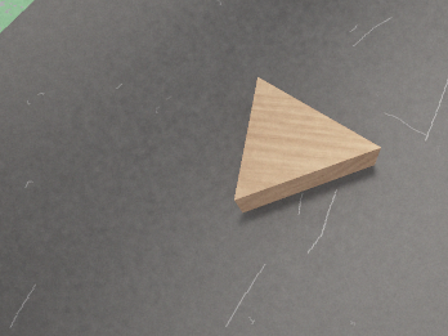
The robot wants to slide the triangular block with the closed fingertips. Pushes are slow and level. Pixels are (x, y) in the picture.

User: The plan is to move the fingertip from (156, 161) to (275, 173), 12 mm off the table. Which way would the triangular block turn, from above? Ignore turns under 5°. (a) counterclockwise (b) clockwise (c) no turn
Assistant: a
